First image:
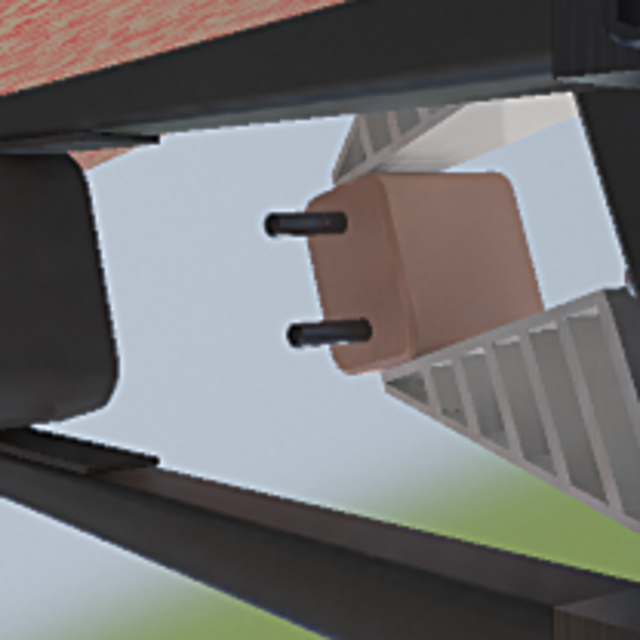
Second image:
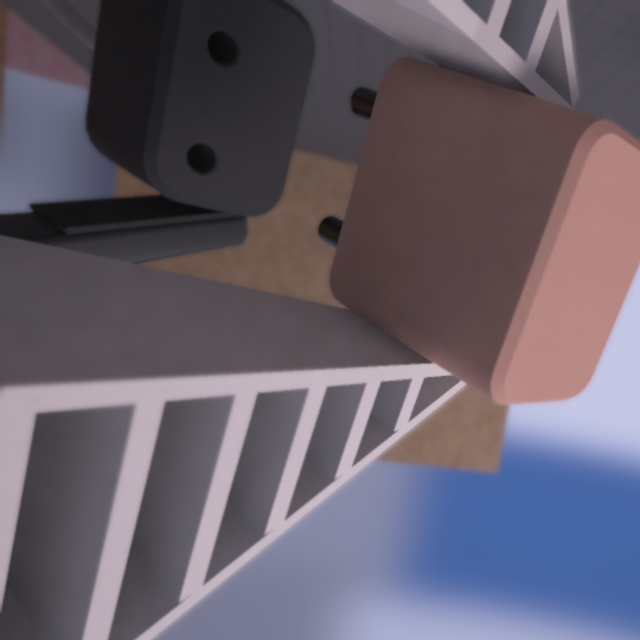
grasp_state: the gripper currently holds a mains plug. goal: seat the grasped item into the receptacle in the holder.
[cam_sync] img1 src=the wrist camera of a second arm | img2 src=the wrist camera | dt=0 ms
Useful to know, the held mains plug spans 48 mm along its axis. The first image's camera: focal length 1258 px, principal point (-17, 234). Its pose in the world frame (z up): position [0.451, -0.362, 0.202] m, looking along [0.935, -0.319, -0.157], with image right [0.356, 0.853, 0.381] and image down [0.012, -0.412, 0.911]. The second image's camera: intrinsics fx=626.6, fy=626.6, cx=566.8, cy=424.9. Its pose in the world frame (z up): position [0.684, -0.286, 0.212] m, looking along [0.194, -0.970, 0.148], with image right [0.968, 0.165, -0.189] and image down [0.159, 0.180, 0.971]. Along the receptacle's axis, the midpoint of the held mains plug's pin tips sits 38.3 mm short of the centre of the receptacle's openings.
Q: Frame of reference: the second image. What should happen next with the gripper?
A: It's lined up and straight, so push it straight in.

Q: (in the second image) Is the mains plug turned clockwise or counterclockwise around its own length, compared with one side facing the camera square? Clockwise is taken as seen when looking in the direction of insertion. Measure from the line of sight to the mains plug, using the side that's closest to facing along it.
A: Counterclockwise

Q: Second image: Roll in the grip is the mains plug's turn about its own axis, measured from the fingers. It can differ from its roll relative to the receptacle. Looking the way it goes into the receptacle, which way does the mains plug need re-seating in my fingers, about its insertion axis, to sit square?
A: Clockwise

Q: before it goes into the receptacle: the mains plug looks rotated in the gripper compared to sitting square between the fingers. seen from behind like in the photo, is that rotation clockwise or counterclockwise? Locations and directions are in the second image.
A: counterclockwise

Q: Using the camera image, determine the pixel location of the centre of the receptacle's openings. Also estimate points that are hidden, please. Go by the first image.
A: (81, 291)

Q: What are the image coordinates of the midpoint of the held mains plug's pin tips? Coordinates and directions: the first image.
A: (280, 280)

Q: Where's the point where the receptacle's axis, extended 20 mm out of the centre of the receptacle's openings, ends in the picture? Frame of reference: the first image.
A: (190, 285)

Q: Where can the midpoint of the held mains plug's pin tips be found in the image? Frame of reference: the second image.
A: (344, 167)

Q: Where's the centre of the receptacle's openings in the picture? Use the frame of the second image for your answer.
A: (212, 105)

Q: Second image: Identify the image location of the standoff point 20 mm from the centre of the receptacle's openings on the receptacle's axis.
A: (275, 135)

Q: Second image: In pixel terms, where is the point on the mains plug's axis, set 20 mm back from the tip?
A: (432, 209)

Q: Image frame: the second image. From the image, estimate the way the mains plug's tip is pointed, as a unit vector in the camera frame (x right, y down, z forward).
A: [-0.77, -0.47, 0.44]

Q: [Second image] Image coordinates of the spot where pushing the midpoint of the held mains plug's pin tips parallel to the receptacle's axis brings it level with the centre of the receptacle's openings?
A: (213, 104)

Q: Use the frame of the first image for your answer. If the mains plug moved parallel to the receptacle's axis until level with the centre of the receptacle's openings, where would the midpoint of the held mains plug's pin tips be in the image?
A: (81, 291)
